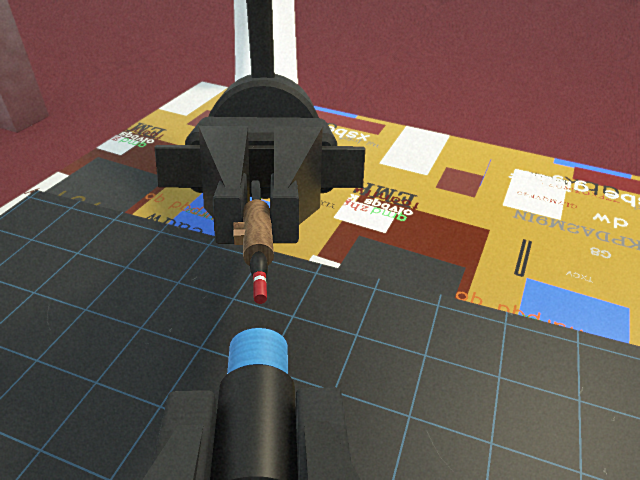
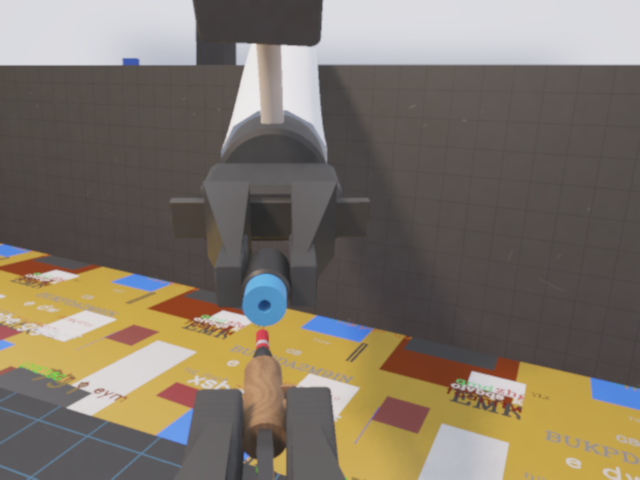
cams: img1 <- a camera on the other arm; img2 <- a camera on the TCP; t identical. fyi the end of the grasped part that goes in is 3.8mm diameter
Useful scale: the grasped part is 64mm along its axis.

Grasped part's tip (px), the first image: [260, 299]
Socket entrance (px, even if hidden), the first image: [258, 347]
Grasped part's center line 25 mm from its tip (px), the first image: [258, 247]
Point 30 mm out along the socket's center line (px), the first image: [261, 270]
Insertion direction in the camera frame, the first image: [0.06, 0.61, -0.79]
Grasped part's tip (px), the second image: [262, 334]
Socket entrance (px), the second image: [264, 306]
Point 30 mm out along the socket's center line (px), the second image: [260, 349]
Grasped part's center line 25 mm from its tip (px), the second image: [263, 382]
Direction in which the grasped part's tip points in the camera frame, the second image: [-0.11, -0.31, 0.94]
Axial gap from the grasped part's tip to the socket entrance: 18.8 mm
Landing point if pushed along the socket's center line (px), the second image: [264, 309]
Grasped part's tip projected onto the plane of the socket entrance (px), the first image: [258, 350]
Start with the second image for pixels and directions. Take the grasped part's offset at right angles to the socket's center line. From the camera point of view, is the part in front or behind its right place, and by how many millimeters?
Behind, 1.0 mm
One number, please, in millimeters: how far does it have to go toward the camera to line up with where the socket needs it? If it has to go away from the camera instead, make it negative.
+1.0 mm
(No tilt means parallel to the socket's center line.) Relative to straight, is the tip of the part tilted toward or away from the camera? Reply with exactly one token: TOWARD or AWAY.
TOWARD
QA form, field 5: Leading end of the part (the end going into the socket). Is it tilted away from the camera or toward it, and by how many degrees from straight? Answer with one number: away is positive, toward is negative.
-2°
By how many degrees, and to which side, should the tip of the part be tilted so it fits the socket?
3° to the right
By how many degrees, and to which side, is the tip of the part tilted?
3° to the left
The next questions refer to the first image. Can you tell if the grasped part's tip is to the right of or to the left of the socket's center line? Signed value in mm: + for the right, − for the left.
0.1
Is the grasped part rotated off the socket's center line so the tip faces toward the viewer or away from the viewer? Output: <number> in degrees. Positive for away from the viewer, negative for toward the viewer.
-2
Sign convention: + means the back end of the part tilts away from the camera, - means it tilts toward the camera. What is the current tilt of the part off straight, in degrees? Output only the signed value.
+2
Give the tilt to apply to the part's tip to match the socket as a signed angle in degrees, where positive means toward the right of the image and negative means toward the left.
-3°
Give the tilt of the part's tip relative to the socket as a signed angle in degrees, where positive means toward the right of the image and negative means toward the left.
+3°
